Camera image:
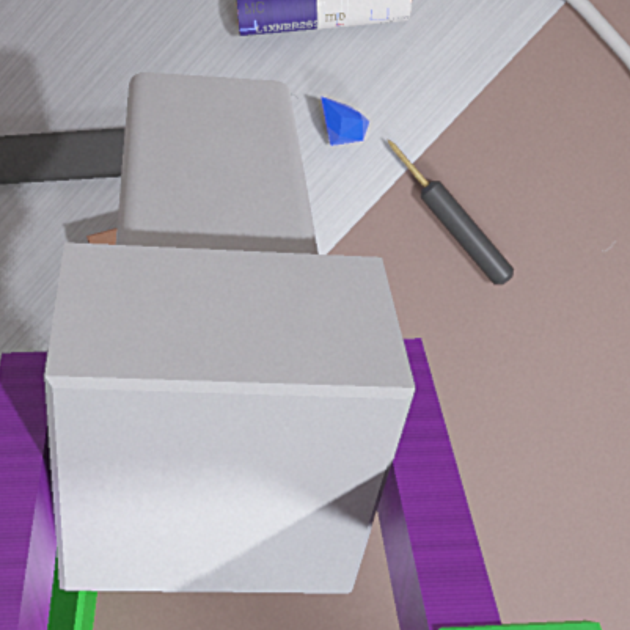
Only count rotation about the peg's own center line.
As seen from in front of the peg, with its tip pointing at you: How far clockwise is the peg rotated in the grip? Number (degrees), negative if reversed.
-5.6
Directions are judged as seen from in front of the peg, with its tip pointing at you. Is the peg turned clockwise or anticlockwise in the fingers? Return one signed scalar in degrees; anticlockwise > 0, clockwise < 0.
+5.6
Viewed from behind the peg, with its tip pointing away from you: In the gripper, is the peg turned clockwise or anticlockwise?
Clockwise
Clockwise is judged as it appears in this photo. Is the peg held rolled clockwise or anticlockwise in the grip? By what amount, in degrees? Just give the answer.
5.6° clockwise
